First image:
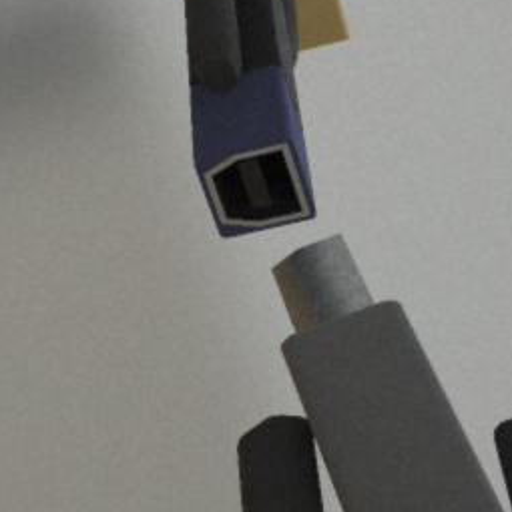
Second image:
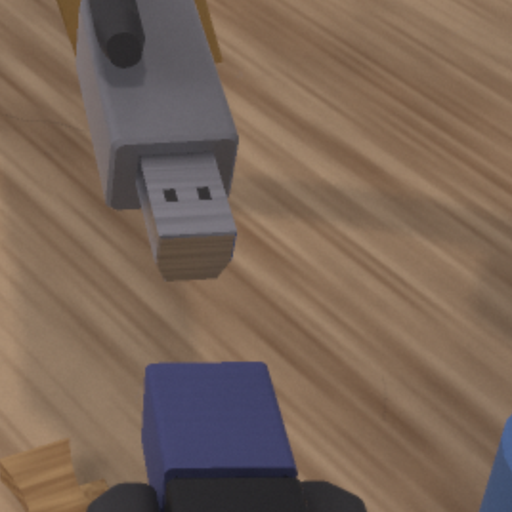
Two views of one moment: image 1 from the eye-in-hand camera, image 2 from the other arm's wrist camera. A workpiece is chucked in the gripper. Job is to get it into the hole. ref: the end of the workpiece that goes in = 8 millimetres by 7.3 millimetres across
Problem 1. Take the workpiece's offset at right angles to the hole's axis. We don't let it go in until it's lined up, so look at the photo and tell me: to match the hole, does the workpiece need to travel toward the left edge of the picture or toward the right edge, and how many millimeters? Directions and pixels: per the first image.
Toward the left edge, 5 mm
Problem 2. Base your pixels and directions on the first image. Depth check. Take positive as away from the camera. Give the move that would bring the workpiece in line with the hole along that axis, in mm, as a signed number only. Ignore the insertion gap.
+2
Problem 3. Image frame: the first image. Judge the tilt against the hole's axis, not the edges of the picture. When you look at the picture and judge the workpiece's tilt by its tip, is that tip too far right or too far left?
The tip is too far left.
